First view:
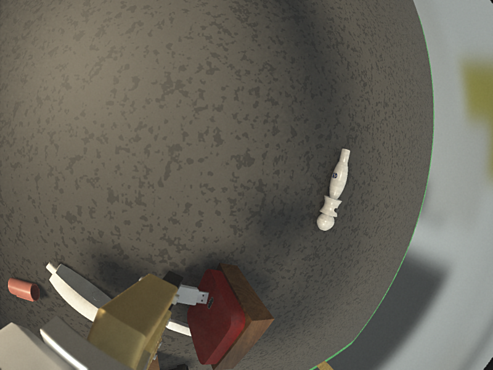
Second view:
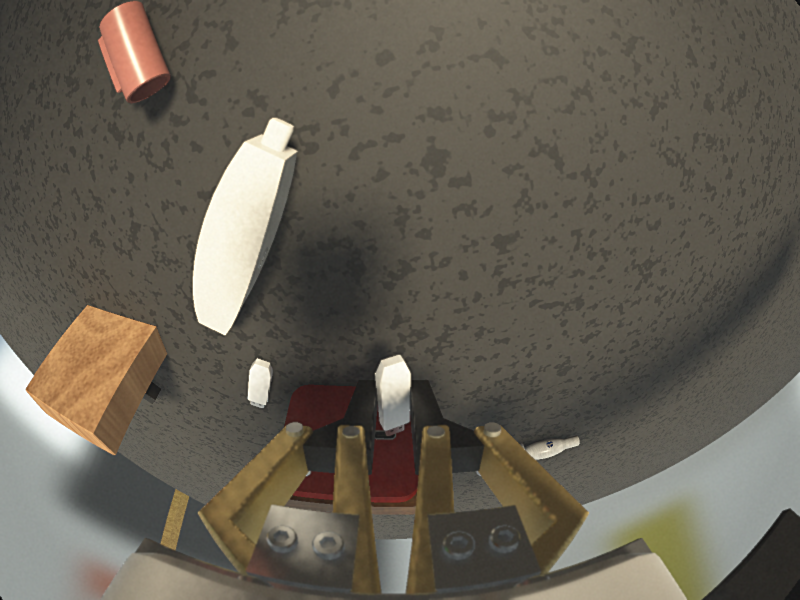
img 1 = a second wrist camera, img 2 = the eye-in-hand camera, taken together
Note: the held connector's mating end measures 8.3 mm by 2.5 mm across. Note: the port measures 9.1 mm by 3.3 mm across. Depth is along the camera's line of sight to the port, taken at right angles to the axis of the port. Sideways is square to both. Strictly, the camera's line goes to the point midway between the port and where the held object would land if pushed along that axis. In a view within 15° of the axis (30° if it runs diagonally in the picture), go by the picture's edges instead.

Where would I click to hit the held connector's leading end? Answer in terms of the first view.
(207, 298)

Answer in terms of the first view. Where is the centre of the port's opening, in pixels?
(210, 303)

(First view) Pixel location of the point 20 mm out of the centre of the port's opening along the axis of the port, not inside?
(180, 299)

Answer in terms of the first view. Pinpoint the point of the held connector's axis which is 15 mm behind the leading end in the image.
(183, 294)

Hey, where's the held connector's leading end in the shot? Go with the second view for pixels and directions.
(394, 431)

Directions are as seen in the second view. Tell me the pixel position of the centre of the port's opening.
(384, 434)

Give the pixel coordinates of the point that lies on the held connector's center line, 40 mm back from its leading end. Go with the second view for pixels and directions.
(392, 363)

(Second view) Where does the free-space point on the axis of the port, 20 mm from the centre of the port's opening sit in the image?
(382, 411)

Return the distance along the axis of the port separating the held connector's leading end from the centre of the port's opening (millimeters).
4.1 mm

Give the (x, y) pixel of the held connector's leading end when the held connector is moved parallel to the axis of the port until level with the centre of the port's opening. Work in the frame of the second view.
(394, 435)

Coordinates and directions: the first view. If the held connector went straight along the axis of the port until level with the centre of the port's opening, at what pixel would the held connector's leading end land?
(213, 298)

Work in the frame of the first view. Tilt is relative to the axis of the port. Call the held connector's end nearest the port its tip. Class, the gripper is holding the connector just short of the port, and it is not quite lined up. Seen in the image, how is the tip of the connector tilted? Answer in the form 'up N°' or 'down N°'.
down 3°

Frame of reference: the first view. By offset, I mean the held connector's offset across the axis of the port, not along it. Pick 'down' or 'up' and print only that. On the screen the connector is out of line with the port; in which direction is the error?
up

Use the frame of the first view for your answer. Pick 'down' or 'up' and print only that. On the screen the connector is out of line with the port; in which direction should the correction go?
down

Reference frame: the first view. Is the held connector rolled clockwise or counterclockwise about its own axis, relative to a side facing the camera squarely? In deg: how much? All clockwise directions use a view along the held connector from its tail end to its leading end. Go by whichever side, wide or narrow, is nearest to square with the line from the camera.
Can't tell exactly from this view: somewhere between 38° clockwise and 1° clockwise. I'd look again from closer, or from another side.

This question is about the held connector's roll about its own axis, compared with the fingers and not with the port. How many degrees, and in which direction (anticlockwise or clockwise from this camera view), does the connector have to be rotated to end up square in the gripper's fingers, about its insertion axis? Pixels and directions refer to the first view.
24°, clockwise

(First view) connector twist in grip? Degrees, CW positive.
-24°

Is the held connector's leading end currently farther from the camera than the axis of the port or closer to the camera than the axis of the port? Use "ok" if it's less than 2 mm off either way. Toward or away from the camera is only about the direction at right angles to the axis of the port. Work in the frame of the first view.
Closer

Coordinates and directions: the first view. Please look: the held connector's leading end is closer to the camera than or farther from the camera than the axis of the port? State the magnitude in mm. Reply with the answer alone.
Closer, 3.4 mm

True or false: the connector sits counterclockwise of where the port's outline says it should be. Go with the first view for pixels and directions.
True.

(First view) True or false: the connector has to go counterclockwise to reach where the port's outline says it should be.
False.

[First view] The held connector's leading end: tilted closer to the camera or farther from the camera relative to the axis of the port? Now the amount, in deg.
Closer, 5°

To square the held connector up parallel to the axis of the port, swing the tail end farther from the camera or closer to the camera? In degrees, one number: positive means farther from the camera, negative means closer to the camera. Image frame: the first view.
-5
